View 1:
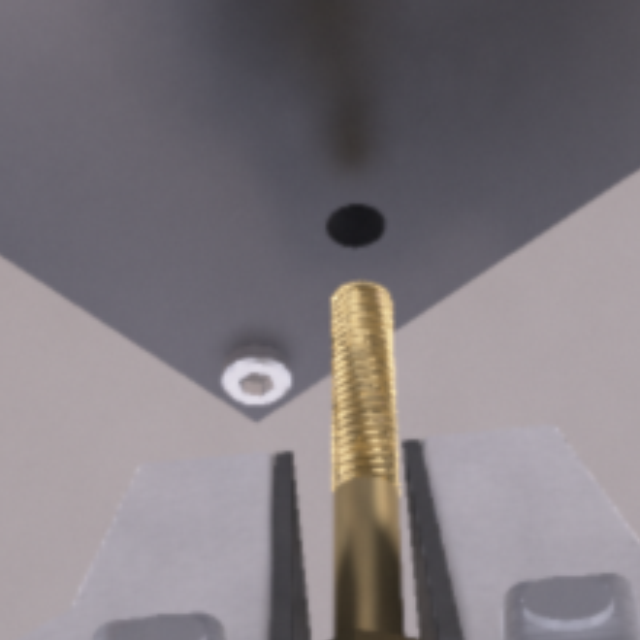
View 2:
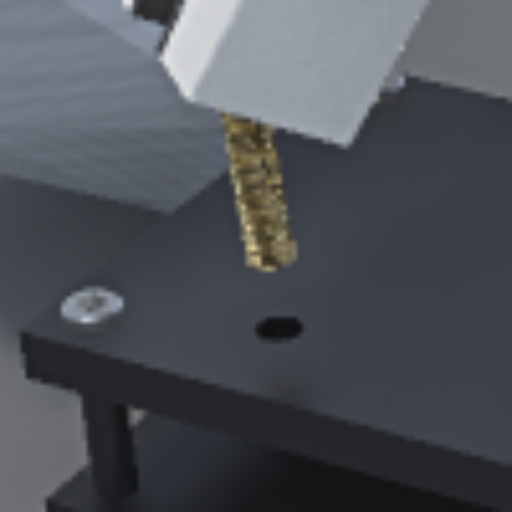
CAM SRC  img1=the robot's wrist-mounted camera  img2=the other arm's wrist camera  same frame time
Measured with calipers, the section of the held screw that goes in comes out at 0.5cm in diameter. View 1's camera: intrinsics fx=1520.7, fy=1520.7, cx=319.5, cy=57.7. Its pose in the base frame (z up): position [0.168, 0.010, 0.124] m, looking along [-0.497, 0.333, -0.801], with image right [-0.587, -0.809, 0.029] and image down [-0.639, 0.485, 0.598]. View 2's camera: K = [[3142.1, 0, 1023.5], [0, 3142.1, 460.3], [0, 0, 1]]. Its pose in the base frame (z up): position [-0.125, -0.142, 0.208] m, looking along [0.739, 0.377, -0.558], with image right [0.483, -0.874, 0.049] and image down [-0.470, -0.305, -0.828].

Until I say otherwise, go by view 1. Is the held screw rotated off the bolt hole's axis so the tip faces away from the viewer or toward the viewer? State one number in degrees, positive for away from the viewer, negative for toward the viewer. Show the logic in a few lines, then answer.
If it were straight, the held screw would be seen about 46° from end-on
It's seen about 49° from end-on
Its tail end leans 49 - 46 = 3° away from the viewer, so its tip points toward the viewer
Answer: -3

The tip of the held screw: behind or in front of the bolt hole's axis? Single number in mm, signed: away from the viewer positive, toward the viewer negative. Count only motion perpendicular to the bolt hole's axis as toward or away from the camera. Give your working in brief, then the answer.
View 1: tip at [361, 299], bolt hole at [355, 226]
View 2: tip at [271, 259], bolt hole at [279, 329]
Let g be the gap along the axis, d the offset away from view 1's camera, and s the offset to the right in view 1
s ≈ 0.0 mm
In view 1 it looks 6.0 mm out along the axis: 0.68 g + 0.73 d = 6.0
In view 2 it looks 7.4 mm out along the axis: 0.85 g - 0.13 d - 0.5 s = 7.4
Solving: g = 8.7 mm, d = 0.1 mm
Answer: 0.1

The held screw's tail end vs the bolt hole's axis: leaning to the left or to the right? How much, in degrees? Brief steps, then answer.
Tip at [361, 299]
20 mm back along its center line: [366, 513]
If it were straight, that would be at [375, 503]
The difference has a component of 10.1 px to the left
At about 13.99 px/mm, that's 10.1 / 13.99 = 0.7 mm
Its tail end leans asin(0.7 / 20) = 2° that way, so its tip points to the right
Answer: 2 degrees left
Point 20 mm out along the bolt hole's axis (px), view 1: [368, 407]
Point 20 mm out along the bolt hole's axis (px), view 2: [263, 164]
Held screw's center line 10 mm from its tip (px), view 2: [257, 175]
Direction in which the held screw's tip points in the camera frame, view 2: [0.02, 0.83, 0.56]
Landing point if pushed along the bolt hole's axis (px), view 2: [278, 329]
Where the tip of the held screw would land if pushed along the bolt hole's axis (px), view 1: [356, 226]
